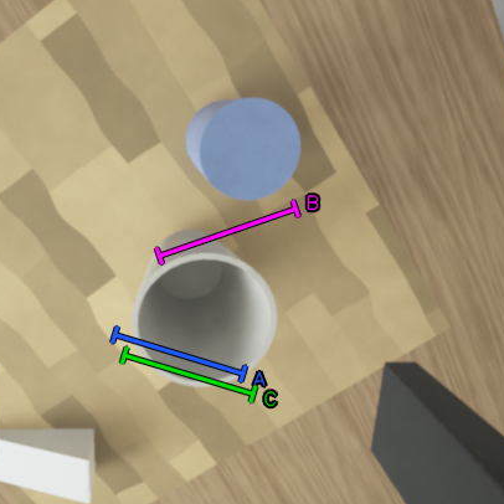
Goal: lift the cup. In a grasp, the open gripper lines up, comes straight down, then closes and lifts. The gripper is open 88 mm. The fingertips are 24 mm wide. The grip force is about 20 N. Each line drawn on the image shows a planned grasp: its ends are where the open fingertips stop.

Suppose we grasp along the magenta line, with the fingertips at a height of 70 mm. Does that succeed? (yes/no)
no
